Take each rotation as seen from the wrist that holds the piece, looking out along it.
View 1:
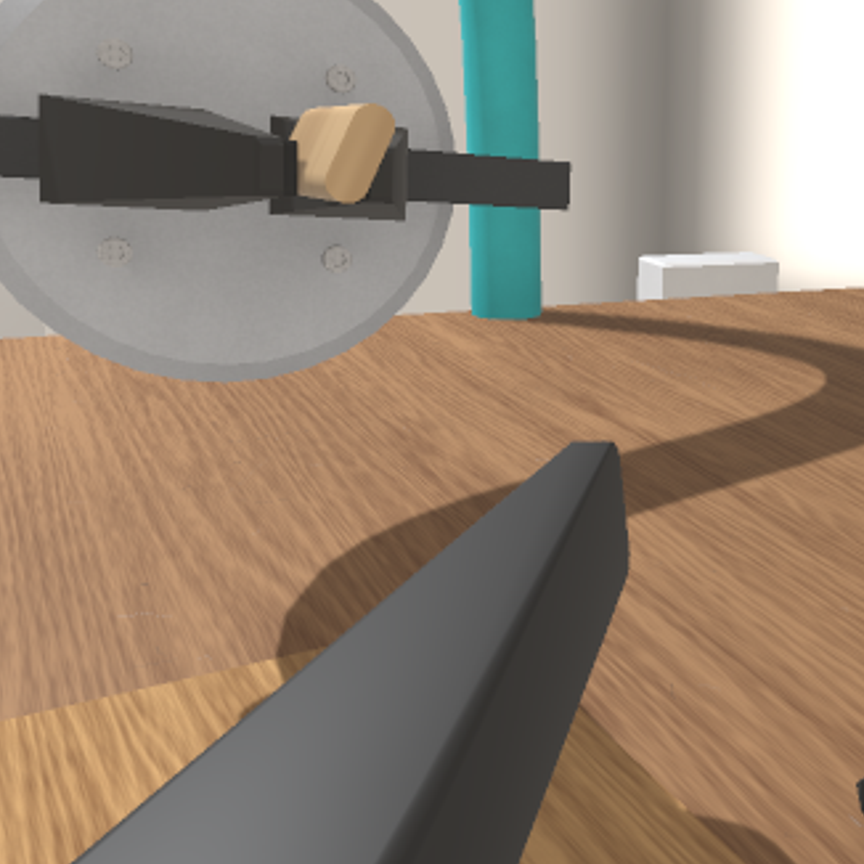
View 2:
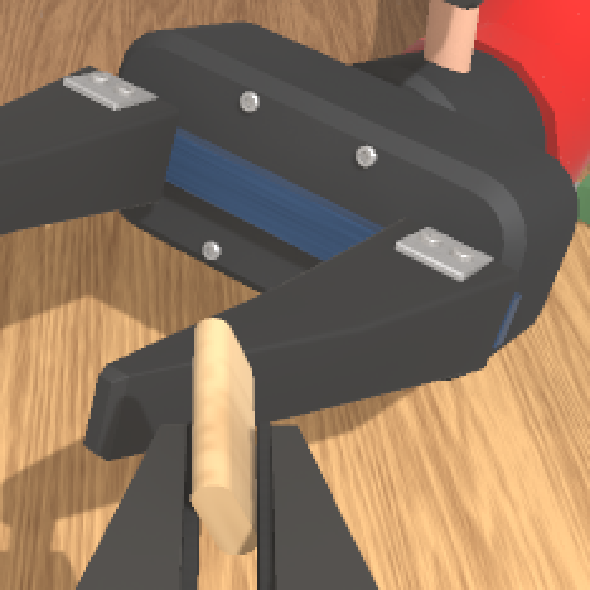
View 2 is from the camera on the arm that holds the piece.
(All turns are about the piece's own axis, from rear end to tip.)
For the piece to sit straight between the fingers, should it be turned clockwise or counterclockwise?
Clockwise
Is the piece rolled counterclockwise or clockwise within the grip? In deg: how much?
22 degrees counterclockwise
